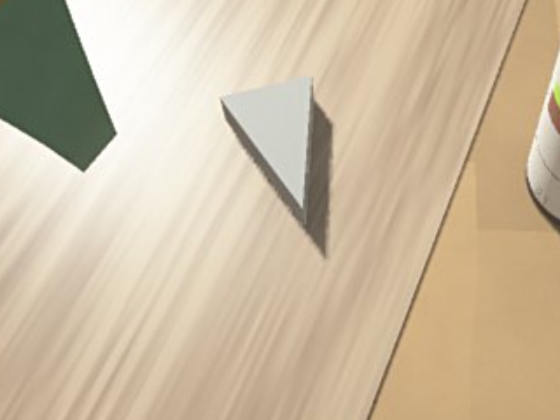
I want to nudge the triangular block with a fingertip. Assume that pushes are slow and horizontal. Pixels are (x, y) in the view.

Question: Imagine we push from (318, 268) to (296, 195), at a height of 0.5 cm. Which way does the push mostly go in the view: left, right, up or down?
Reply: up

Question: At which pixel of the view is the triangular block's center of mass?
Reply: (279, 135)

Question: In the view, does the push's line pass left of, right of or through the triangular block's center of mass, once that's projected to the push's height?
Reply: Through it

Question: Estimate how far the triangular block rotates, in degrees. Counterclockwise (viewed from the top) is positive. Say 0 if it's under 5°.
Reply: 0
